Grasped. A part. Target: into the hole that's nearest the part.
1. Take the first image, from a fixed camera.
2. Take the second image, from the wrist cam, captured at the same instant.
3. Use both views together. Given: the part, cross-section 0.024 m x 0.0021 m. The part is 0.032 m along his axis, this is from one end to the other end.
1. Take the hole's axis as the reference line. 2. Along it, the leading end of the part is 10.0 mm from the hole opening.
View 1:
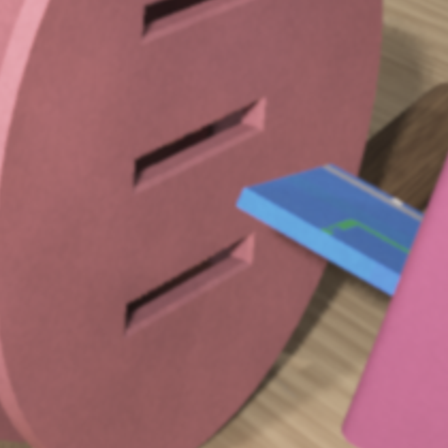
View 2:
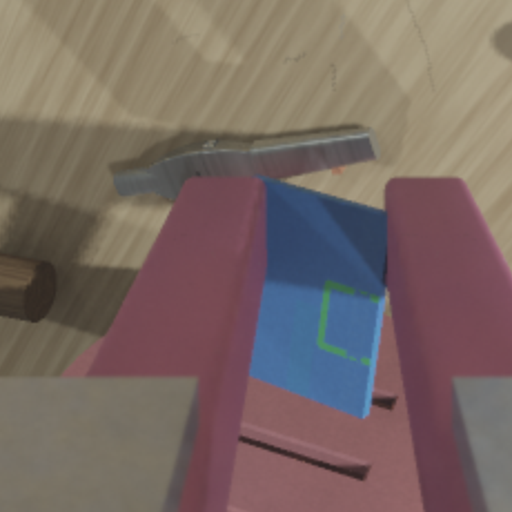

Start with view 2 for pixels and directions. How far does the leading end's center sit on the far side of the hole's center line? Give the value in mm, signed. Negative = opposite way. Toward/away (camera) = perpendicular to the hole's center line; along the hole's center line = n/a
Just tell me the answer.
+2
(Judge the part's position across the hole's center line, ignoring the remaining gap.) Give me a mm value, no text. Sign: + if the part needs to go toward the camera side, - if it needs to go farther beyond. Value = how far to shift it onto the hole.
2
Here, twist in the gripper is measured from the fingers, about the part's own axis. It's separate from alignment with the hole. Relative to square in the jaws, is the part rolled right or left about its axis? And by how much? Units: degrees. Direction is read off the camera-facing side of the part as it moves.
left, 29°
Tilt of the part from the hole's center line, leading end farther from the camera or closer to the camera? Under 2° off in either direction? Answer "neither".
closer
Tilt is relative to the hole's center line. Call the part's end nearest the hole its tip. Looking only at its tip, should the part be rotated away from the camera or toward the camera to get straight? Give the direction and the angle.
Away from the camera, 16°
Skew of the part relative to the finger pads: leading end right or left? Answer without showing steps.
left
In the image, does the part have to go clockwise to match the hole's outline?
No.
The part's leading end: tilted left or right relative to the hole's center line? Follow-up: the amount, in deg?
left, 1°
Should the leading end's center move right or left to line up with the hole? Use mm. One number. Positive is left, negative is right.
0
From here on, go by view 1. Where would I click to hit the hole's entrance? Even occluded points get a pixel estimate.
(201, 144)
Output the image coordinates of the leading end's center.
(284, 183)
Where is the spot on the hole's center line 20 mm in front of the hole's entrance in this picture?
(371, 191)
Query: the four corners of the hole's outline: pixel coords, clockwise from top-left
(137, 161), (263, 101), (260, 127), (135, 190)
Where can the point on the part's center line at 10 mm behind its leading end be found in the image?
(368, 229)
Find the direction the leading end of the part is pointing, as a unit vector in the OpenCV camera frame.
[-0.77, -0.46, 0.44]
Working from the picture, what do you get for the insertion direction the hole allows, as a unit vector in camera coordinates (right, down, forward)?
[-0.77, -0.23, 0.59]
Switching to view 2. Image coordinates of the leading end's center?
(297, 391)
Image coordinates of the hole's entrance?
(290, 447)
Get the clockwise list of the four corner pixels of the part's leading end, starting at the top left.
(229, 368), (236, 364), (369, 414), (362, 420)
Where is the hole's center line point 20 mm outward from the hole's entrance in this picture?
(300, 349)
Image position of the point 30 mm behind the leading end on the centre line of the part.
(320, 207)
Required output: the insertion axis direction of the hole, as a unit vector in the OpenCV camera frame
[-0.09, 0.87, 0.48]
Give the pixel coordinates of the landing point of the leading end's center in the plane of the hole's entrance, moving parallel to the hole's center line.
(292, 438)
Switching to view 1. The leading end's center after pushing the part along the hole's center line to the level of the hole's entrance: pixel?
(202, 159)
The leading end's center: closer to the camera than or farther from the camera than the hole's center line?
farther
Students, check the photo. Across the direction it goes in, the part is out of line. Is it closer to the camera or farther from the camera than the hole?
Farther
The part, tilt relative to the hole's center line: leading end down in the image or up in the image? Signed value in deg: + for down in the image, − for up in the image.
-13
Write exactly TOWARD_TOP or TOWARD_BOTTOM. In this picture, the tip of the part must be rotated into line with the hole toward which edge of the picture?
TOWARD_BOTTOM
